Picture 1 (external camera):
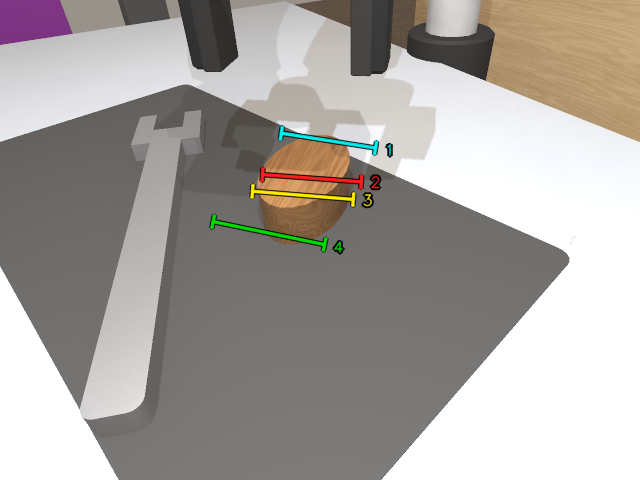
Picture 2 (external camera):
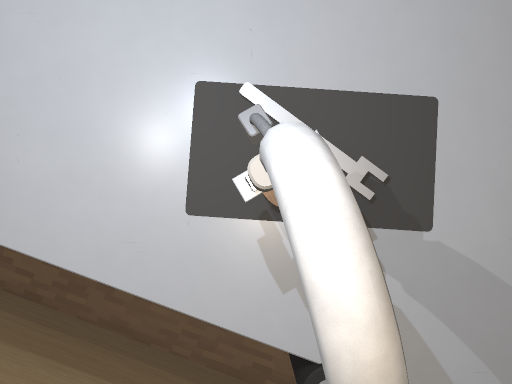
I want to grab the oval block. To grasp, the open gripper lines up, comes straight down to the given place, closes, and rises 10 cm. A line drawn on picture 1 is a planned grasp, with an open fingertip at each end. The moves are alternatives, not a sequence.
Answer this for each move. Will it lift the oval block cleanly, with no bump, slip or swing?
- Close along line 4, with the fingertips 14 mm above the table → No
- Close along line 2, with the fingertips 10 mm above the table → Yes
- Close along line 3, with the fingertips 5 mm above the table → Yes
